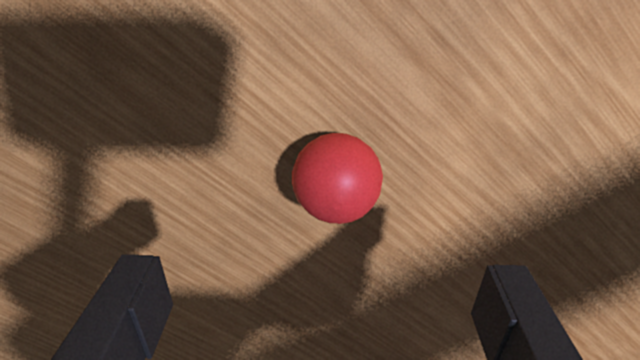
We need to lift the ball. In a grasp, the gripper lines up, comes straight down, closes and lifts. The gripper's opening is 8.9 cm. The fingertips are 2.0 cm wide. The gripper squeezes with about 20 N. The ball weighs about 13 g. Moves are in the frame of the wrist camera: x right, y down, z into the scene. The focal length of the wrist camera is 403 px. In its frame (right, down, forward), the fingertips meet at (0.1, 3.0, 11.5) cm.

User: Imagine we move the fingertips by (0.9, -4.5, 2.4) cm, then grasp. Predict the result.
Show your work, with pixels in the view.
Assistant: Open fingertips: (220, 135) and (478, 141)
Their height above the table: 2.3 cm
Way in: clear.
The fingers overlap it by 0.8 cm from their tips.
They meet a corner or a slope.
That's too steep for friction to hold.
Answer: It slips out as the fingers close.
